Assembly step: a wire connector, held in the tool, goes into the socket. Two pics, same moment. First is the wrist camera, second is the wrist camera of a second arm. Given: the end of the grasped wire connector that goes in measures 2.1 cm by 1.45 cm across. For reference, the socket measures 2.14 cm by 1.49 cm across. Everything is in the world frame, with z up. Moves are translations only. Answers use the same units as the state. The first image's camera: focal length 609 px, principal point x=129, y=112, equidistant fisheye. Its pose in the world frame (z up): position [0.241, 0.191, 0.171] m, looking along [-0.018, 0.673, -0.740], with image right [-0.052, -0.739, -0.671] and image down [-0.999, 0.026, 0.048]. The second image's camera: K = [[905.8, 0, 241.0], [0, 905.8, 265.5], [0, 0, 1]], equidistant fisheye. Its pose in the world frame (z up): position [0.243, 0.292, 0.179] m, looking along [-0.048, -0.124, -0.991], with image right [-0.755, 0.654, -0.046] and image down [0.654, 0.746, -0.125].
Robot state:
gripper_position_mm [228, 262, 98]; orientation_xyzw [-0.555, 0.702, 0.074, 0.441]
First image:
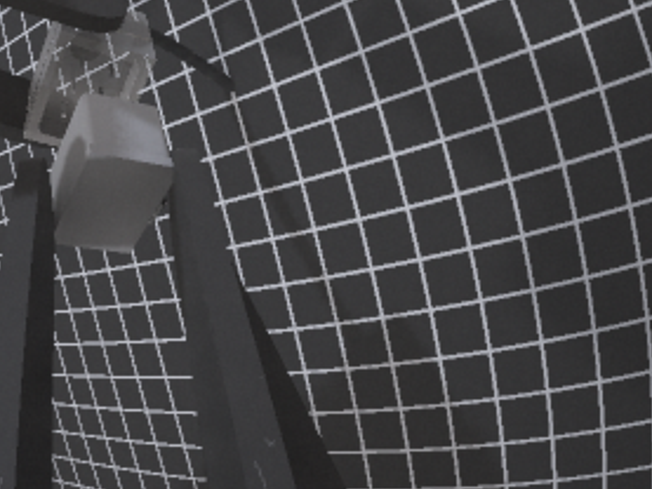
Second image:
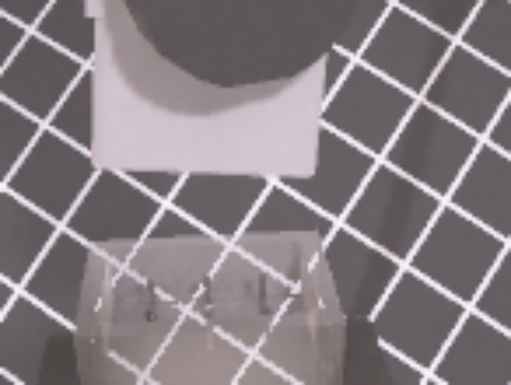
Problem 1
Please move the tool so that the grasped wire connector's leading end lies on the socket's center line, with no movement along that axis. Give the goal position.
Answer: [229, 263, 100]
